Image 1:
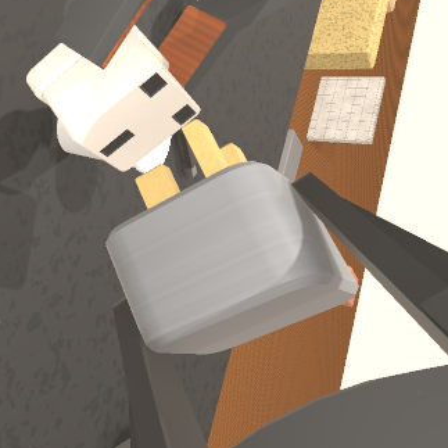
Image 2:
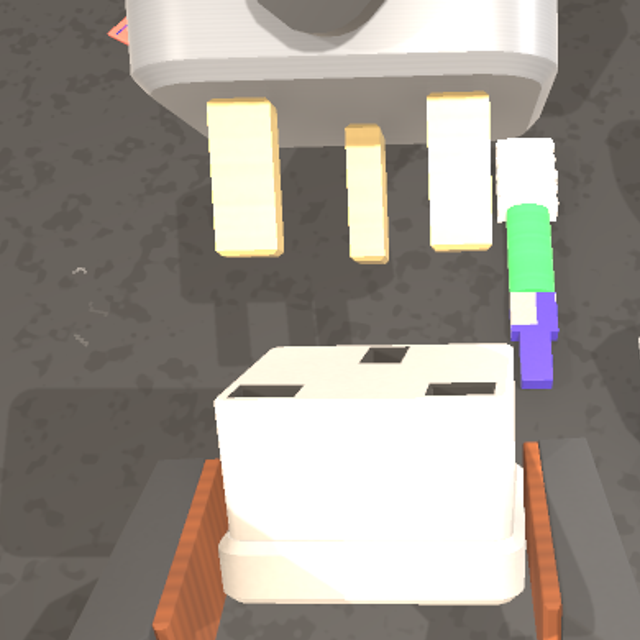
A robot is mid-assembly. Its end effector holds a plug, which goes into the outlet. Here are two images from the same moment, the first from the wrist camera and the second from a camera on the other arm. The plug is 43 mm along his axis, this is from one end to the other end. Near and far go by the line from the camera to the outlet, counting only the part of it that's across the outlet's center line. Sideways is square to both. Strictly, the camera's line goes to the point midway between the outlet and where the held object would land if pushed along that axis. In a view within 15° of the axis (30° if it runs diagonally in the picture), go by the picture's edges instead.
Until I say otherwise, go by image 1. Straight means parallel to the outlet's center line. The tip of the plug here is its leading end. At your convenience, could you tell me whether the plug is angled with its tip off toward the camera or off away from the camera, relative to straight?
Toward
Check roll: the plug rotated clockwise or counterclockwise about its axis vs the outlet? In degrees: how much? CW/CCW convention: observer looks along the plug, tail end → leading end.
5° counterclockwise
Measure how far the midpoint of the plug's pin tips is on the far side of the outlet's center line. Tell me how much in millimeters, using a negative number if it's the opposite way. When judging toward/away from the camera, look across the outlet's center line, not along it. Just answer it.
-0.2
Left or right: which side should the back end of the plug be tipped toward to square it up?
Right
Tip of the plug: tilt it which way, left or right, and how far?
11° to the left
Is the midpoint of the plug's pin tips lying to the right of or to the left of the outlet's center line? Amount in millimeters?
2.4 mm right
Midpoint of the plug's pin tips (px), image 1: (177, 157)
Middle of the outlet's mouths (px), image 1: (139, 124)
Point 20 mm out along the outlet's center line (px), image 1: (184, 183)
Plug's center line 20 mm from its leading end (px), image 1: (212, 229)
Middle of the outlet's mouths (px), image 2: (375, 369)
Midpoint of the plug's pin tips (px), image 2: (364, 258)
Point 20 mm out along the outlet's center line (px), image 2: (365, 197)
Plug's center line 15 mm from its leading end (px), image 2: (359, 121)
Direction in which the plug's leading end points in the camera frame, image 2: [0.03, 0.99, 0.15]
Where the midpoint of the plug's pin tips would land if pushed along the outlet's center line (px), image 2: (372, 374)
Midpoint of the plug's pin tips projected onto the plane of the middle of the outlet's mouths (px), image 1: (147, 118)
